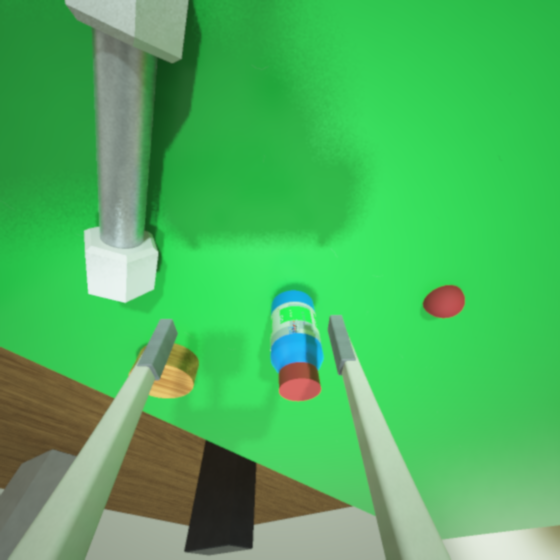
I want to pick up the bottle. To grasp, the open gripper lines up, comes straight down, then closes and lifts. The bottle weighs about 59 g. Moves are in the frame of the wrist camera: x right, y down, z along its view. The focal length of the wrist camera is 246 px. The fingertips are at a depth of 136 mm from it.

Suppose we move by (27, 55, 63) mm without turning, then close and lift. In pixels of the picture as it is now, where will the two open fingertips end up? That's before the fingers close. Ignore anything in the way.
(242, 380) and (346, 377)

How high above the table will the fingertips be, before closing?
55 mm

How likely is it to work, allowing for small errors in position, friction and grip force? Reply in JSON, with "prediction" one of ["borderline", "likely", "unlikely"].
{"prediction": "unlikely"}
